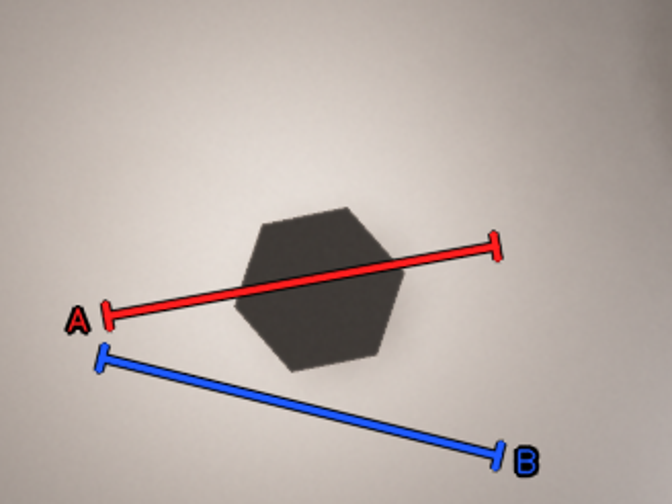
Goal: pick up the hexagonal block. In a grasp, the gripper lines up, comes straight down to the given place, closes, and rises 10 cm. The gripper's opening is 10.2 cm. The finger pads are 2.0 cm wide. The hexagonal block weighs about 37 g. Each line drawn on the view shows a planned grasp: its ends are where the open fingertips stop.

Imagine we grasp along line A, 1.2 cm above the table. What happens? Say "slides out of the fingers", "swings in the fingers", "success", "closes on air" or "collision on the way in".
success
